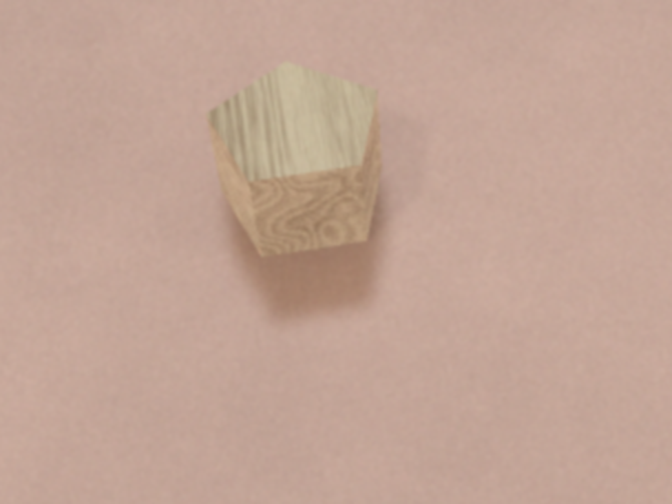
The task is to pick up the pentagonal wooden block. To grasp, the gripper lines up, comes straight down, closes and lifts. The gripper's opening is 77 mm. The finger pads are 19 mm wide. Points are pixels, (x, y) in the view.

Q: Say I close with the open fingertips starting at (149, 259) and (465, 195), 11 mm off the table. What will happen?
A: It's held firmly, and lifts cleanly.
